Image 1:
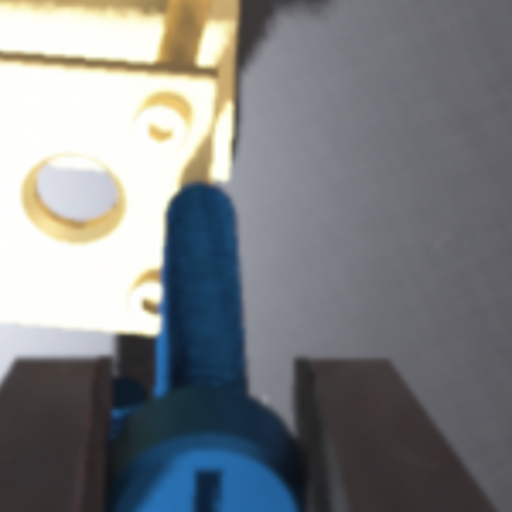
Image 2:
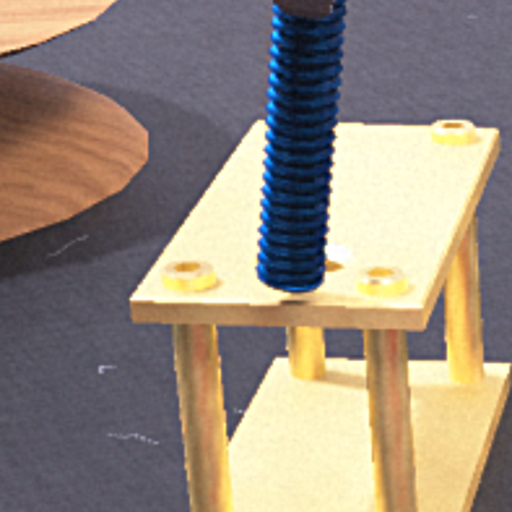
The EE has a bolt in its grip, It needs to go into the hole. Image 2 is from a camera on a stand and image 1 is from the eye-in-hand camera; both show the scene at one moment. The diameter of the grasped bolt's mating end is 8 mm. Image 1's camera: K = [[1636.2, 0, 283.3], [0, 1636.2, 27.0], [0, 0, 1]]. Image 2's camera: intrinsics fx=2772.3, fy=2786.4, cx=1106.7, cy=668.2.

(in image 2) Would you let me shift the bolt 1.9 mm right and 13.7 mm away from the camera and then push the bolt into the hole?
No. Tilt the bolt's tail end 8° left and 7° away from the camera, pivoting on its tip. Then make that move, and slide it straight in.
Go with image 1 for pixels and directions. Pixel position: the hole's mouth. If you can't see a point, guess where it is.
(73, 199)
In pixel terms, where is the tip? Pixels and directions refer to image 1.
(199, 213)
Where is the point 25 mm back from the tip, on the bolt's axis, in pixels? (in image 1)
(201, 324)
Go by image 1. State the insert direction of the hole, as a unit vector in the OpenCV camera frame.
[0.05, -0.44, 0.90]
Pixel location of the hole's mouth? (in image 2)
(305, 258)
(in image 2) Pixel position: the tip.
(290, 279)
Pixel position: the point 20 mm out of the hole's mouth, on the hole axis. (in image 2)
(291, 94)
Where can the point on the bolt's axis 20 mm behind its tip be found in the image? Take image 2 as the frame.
(301, 117)
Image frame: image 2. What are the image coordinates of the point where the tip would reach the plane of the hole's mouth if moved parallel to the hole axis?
(291, 298)
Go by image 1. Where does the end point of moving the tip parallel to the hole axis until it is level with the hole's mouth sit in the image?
(201, 202)
